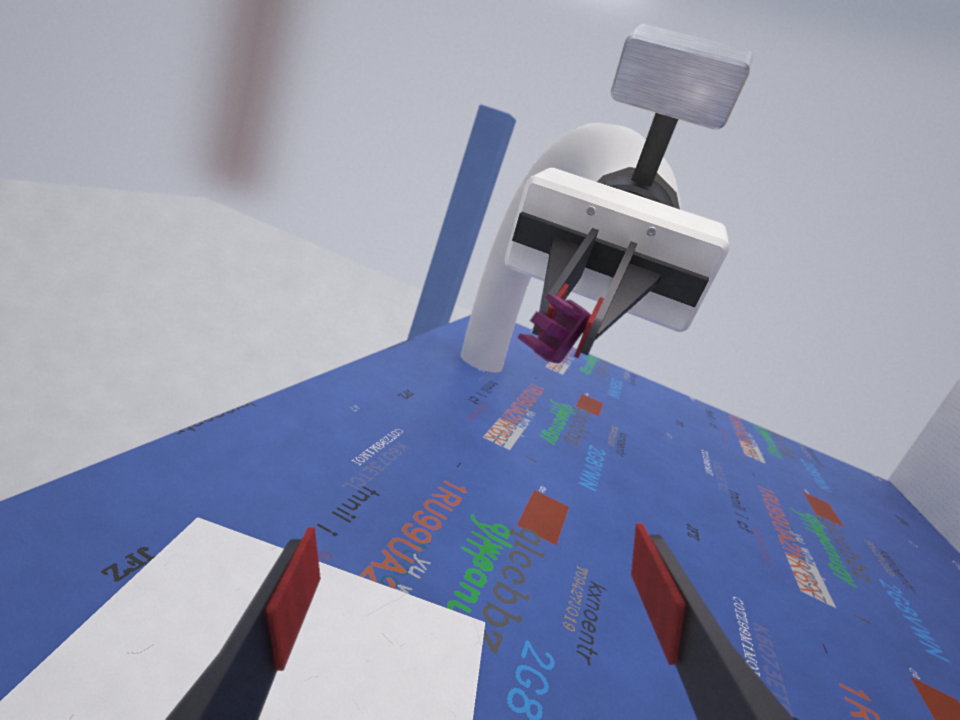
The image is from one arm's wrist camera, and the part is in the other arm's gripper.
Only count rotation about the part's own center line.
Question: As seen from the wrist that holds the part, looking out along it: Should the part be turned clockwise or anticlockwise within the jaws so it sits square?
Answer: Clockwise
